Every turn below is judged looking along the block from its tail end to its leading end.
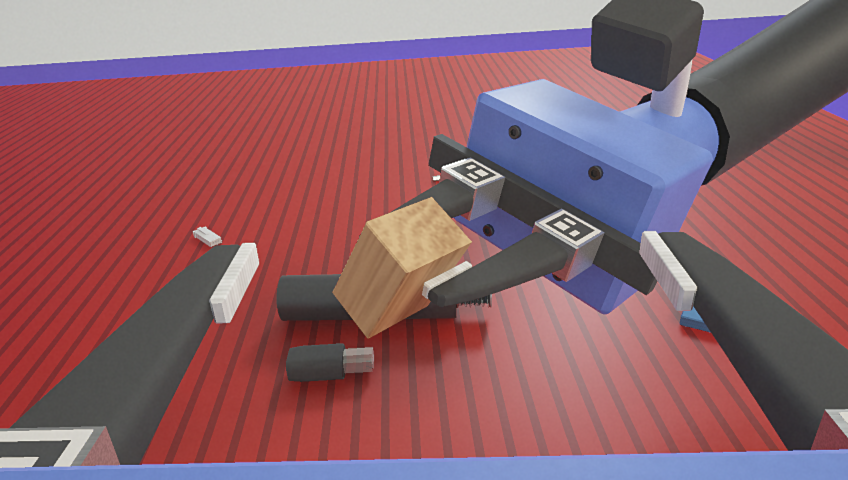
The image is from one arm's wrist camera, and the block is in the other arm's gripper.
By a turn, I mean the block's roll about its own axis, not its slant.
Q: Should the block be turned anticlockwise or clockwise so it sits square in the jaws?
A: clockwise
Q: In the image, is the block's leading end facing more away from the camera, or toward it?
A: toward
